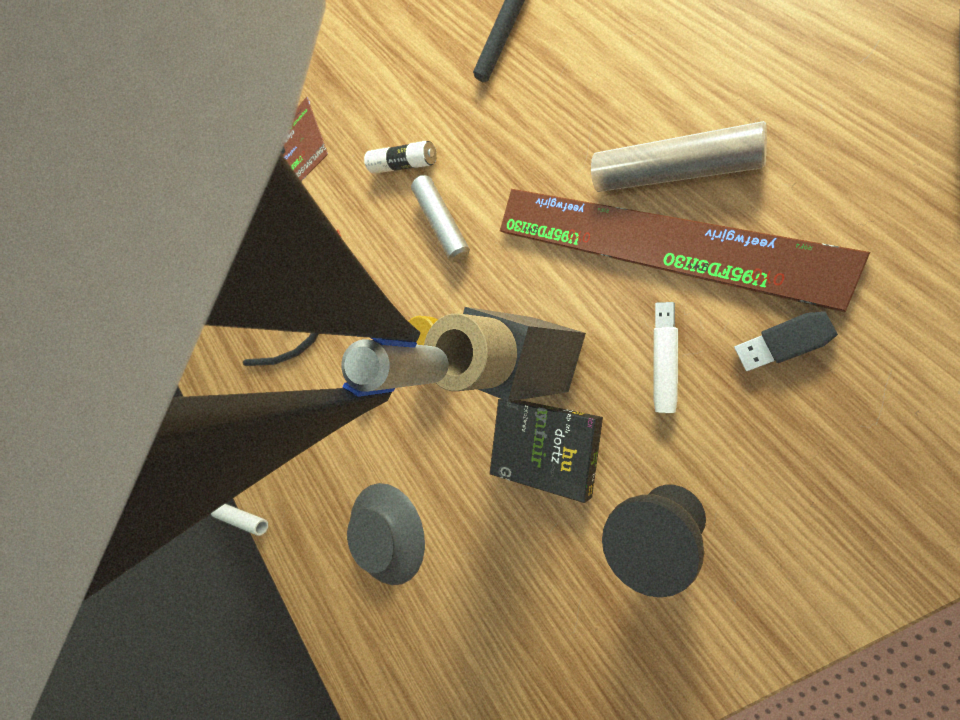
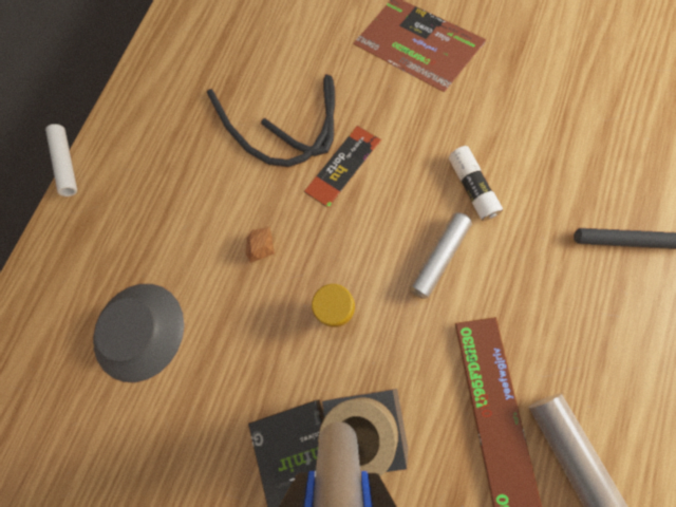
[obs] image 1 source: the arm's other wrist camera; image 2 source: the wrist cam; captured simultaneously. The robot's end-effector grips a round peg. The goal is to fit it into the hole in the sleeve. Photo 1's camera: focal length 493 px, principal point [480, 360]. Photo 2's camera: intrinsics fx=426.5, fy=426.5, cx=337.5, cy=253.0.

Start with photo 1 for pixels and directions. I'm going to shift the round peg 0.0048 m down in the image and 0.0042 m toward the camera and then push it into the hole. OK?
No. That move goes the wrong way. Tilt the round peg's back end 19 degrees away from the camera, pivoting on its tip. Move the round peg 0.0048 m up in the image and 0.0042 m toward the camera. Then push it straight in.

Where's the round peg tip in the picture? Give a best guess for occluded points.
[432, 364]

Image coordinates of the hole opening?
[453, 352]

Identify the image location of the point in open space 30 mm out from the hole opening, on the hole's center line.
[402, 351]

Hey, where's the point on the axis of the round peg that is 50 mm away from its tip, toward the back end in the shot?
[376, 365]

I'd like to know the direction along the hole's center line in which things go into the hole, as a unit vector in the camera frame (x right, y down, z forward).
[0.53, -0.01, 0.85]

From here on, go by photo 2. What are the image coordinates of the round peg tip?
[337, 438]

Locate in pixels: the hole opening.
[356, 440]

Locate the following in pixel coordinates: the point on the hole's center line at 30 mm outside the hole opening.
[345, 452]

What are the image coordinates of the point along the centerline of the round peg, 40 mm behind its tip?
[337, 498]

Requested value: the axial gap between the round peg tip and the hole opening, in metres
0.0082 m

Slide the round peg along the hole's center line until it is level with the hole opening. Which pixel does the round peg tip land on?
[341, 435]

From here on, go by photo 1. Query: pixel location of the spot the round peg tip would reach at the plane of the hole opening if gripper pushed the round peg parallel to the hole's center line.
[444, 364]

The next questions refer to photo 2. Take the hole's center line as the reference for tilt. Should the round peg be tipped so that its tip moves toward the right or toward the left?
Its tip should move toward the right.
